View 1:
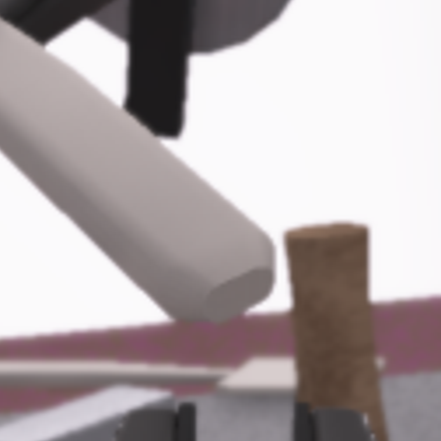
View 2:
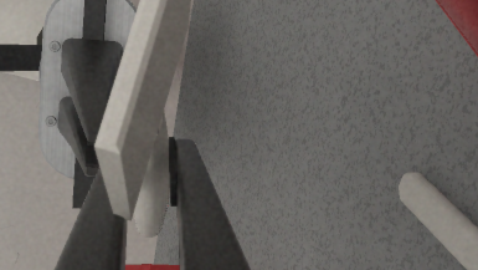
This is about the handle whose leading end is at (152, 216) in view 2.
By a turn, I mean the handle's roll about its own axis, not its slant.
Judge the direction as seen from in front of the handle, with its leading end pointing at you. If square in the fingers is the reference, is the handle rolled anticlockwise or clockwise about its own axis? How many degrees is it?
Anticlockwise, 16 deg
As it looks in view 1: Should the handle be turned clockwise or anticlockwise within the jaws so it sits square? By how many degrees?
Clockwise, 16 deg
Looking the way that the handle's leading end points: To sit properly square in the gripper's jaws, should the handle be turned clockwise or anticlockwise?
Anticlockwise
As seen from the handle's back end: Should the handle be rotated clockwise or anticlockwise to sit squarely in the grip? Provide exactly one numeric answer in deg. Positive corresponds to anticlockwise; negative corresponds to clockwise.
16
